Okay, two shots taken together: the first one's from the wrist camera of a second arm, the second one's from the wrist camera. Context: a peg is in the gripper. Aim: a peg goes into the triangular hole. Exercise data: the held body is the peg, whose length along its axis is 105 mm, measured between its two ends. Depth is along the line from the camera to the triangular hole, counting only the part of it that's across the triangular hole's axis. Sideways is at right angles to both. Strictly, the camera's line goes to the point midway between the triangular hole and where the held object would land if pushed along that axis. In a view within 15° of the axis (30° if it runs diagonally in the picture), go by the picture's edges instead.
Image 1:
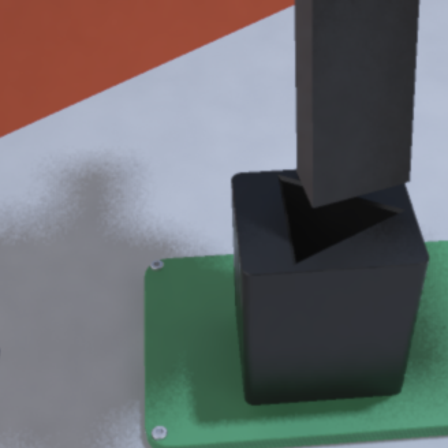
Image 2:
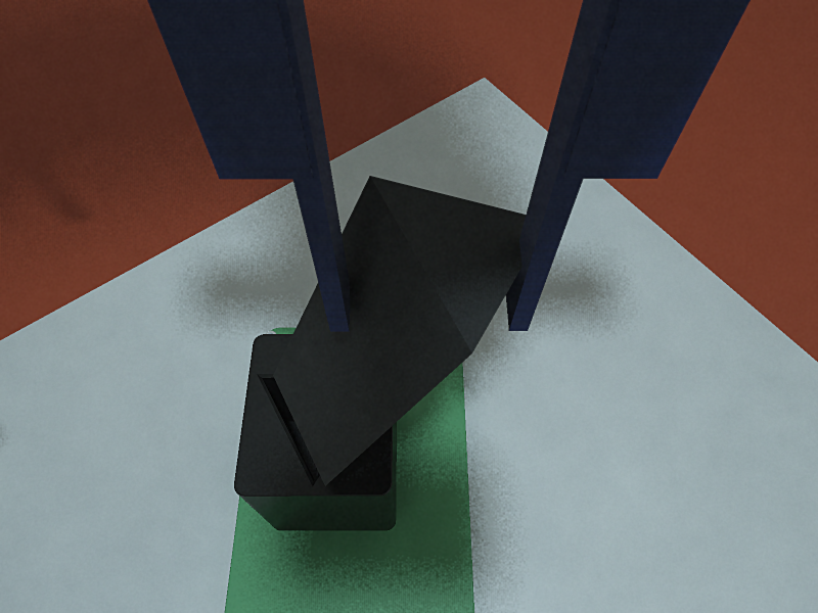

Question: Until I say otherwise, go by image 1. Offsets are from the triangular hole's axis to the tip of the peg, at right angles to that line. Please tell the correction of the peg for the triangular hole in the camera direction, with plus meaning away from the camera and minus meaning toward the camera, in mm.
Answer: -6 mm

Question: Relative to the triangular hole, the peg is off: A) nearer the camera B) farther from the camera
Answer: B

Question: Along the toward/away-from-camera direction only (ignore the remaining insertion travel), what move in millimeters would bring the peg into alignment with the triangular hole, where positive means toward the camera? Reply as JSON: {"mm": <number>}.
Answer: {"mm": 6}

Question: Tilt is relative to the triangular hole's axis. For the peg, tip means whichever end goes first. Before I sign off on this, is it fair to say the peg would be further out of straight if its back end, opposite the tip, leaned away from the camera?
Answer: Yes

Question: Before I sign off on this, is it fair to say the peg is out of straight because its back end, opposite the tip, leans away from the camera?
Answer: Yes

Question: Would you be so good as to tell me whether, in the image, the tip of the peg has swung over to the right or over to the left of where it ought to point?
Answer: It has swung 4° over to the right.

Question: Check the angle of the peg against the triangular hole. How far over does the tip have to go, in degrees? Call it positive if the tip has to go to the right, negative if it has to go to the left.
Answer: -4°

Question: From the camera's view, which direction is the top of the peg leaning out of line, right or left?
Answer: Left

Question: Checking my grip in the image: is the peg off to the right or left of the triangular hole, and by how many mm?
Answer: Right, 4 mm

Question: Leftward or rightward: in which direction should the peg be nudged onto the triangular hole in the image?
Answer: Leftward

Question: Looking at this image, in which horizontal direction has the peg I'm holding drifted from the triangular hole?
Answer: To the right.
